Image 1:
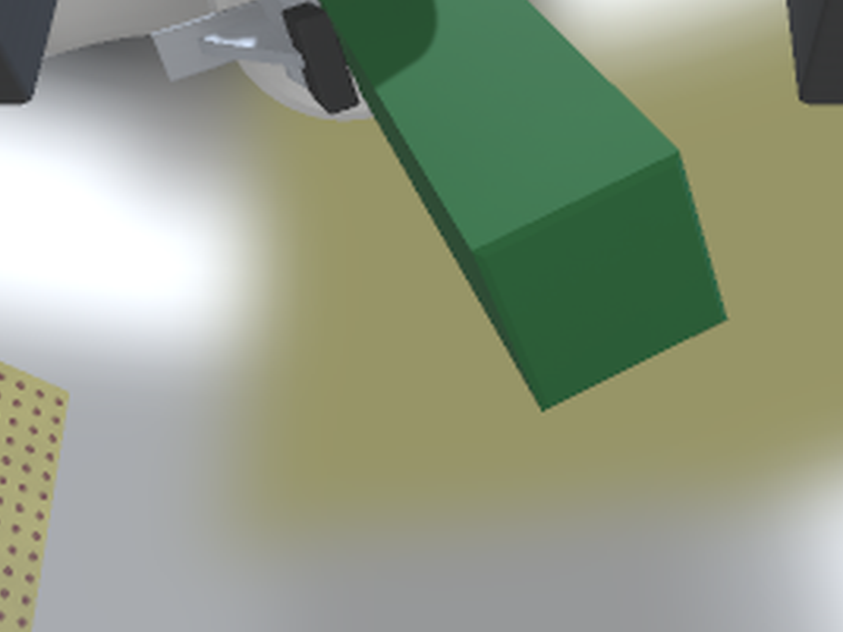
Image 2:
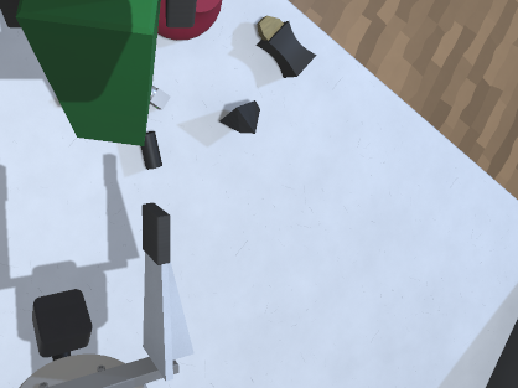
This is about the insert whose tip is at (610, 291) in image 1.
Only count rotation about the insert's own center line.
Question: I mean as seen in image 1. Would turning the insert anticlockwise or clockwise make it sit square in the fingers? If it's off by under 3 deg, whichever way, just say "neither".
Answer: clockwise

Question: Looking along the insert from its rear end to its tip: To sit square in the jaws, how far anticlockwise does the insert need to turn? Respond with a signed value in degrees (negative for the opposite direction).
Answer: 7.3

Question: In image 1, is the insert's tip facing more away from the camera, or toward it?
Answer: toward

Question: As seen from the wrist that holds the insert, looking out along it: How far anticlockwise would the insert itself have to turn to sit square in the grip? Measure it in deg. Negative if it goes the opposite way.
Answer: 7.3
